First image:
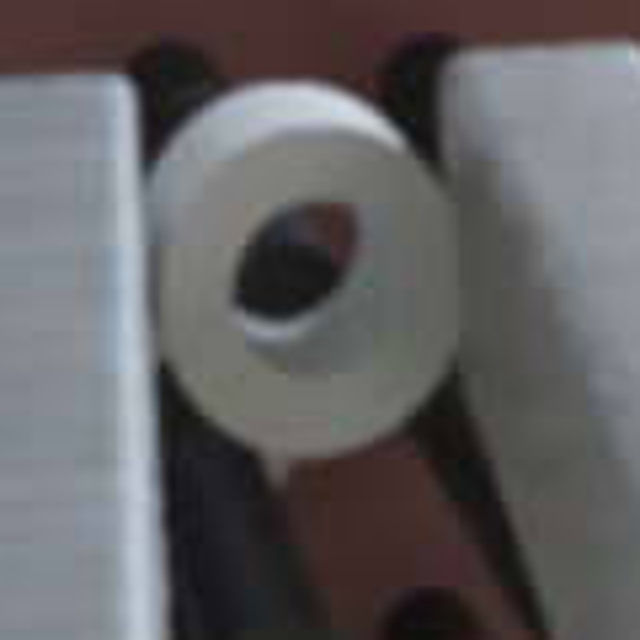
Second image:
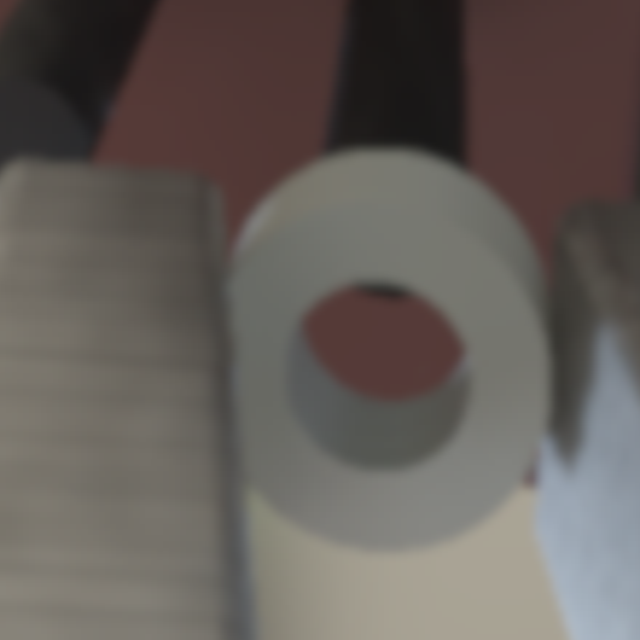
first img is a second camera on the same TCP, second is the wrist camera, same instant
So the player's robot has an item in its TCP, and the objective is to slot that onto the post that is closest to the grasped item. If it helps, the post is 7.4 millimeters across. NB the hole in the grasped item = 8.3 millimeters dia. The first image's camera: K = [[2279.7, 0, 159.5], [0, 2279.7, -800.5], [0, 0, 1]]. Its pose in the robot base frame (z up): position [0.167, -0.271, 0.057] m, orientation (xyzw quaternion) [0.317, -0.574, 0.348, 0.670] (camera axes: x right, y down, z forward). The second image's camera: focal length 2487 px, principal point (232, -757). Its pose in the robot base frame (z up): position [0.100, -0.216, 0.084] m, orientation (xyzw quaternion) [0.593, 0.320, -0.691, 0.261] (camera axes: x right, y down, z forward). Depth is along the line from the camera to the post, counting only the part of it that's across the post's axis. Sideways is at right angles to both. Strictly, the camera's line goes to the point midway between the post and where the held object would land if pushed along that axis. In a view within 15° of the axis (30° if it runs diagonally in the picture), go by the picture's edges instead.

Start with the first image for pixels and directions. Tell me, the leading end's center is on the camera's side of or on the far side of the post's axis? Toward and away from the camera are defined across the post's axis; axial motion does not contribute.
Camera's side

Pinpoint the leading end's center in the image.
(280, 236)

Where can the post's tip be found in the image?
(286, 317)

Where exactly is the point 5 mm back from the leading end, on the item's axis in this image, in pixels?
(304, 271)

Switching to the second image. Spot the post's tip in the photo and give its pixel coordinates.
(391, 219)

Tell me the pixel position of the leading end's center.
(387, 311)

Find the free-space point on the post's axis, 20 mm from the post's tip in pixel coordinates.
(378, 403)

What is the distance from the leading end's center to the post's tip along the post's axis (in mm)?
0.4 mm

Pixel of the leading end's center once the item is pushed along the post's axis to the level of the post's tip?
(387, 308)

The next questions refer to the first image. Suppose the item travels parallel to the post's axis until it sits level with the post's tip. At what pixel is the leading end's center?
(279, 233)

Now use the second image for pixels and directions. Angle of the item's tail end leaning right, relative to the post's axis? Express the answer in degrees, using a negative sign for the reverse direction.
-2
